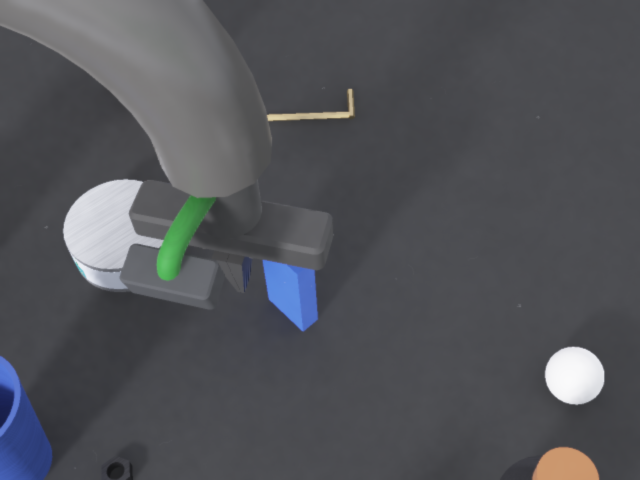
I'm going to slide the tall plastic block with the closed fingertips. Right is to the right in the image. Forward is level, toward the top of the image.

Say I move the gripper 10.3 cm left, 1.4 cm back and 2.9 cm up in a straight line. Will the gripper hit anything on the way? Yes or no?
No
